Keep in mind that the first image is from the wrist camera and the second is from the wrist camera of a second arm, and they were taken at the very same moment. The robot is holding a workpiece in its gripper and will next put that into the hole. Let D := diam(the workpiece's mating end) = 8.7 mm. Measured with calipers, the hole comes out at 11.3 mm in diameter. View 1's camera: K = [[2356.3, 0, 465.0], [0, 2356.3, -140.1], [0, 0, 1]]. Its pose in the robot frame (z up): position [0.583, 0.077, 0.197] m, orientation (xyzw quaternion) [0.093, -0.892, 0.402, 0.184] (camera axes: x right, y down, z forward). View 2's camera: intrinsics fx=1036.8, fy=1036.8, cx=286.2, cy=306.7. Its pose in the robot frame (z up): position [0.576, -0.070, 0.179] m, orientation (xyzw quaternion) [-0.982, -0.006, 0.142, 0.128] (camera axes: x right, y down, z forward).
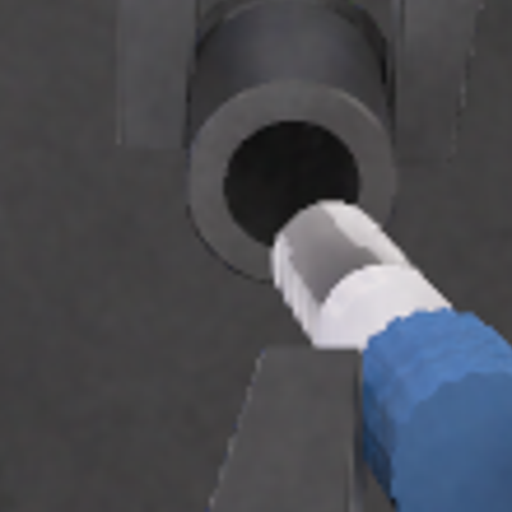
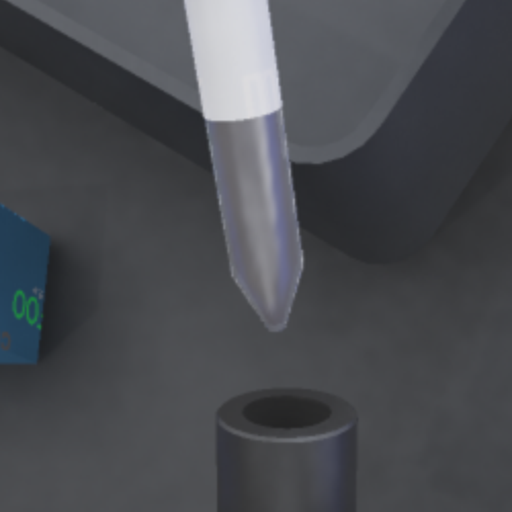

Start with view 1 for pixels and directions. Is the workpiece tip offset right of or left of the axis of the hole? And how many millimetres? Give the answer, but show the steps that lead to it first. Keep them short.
Leading end at (311, 235), hole at (292, 185)
Gap along the axis ≈ 10.9 mm
Pushed straight in, it lands at (307, 188)
Its miss has a component of 15.0 px right
Scale that way ≈ 12.18 px/mm
Offset = 15.0 / 12.18 = 1.2 mm
Final answer: Right, 1.2 mm
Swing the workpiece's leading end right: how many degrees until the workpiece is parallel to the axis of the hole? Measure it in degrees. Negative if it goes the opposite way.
9
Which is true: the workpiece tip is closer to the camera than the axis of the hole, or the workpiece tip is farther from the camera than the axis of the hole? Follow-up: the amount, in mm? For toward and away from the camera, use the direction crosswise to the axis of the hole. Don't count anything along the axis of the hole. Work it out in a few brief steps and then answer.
View 1: leading end at (311, 235), hole at (292, 185)
View 2: leading end at (276, 327), hole at (286, 411)
Let g be the gap along the axis, d the offset away from view 1's camera, and s the offset to the right in view 1
s ≈ 1.2 mm
In view 1 it looks 4.0 mm out along the axis: 0.33 g + 0.94 d - 0.01 s = 4.0
In view 2 it looks 10.2 mm out along the axis: 0.93 g + 0.36 d - 0.06 s = 10.2
Solving: g = 10.9 mm, d = 0.5 mm
Final answer: Farther, 0.5 mm
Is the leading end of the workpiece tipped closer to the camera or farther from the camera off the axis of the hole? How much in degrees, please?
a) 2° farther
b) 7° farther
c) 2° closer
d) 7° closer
b
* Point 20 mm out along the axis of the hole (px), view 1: (297, 276)
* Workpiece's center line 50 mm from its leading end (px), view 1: (463, 436)
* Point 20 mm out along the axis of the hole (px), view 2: (286, 256)
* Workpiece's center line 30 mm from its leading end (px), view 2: (239, 85)
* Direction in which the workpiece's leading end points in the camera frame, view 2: [0.14, 0.91, 0.40]
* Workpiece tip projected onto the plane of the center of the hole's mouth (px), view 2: (276, 410)
